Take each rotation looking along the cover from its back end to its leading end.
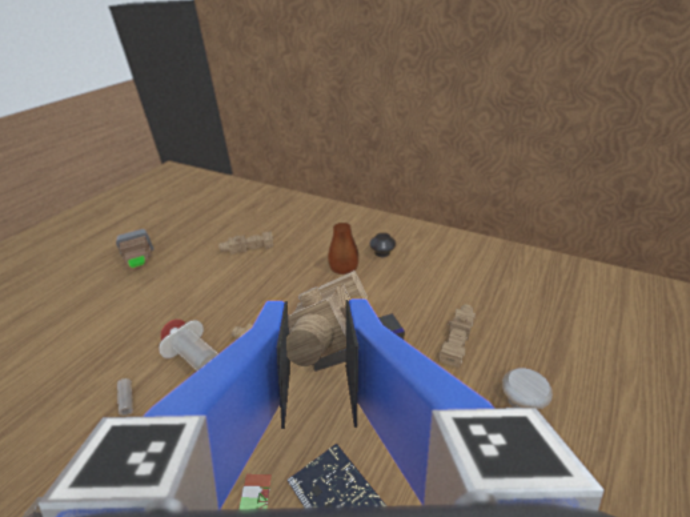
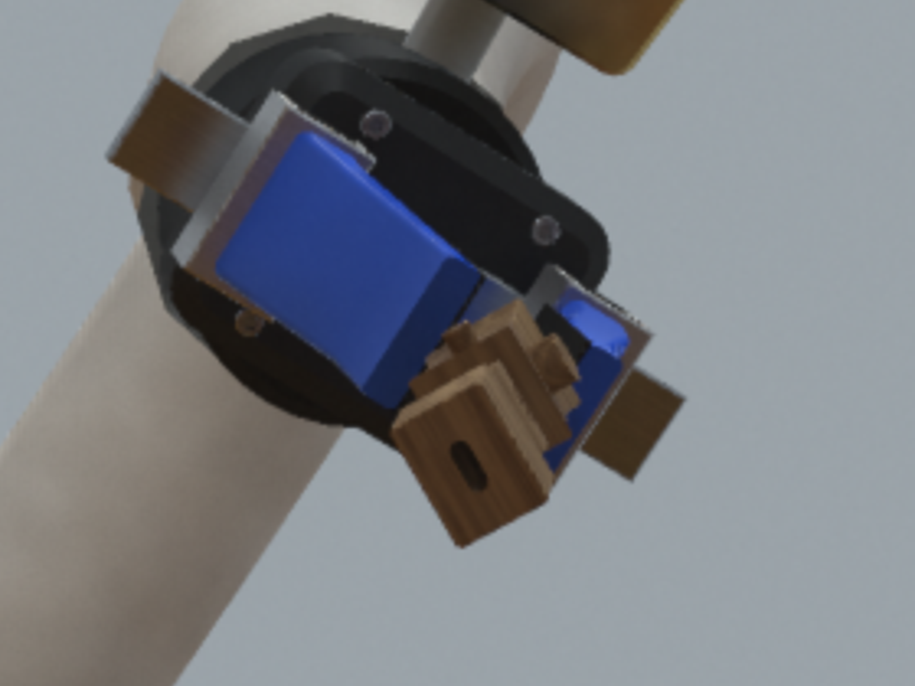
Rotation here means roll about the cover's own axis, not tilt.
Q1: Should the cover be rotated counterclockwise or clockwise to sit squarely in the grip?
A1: Clockwise
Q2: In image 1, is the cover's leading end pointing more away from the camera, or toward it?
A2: Away
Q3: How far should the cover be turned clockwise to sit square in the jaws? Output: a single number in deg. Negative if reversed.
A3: 25
